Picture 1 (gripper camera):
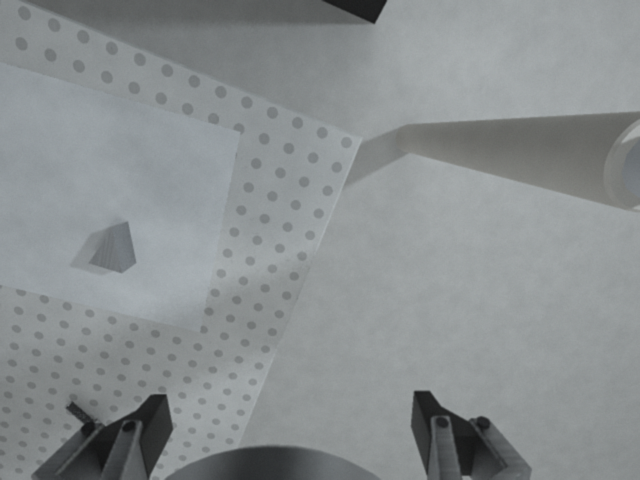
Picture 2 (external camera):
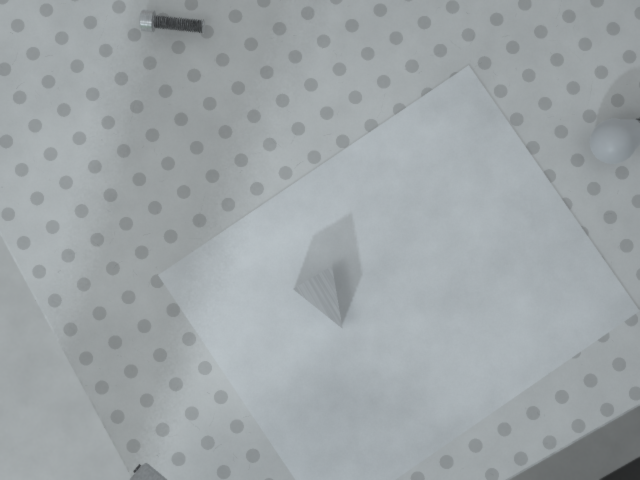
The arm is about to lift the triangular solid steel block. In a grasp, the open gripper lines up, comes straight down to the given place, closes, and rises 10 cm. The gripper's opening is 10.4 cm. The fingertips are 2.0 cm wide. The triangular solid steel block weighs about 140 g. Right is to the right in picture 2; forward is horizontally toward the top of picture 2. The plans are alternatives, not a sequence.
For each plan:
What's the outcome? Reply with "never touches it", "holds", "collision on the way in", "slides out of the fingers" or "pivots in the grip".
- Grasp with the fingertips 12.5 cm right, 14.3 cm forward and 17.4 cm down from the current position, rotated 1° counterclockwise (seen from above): never touches it
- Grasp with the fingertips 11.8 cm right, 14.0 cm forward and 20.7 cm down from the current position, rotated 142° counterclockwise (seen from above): holds
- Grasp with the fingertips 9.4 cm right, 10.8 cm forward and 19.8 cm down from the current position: collision on the way in
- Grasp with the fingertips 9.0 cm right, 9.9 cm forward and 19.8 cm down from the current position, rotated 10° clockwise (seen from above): collision on the way in
